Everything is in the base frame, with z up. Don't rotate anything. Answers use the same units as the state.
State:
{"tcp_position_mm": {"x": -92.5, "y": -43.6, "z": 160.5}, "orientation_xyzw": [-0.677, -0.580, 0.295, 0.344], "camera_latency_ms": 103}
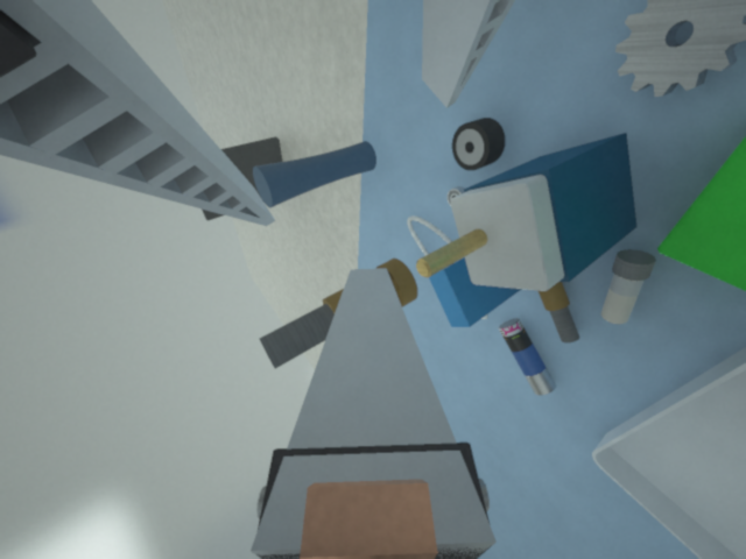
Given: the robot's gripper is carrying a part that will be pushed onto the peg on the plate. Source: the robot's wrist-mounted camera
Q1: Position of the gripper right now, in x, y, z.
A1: {"x": -92.5, "y": -43.6, "z": 160.5}
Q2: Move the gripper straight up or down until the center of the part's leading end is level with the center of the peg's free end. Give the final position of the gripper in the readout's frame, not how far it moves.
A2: {"x": -92.5, "y": -43.6, "z": 148.6}
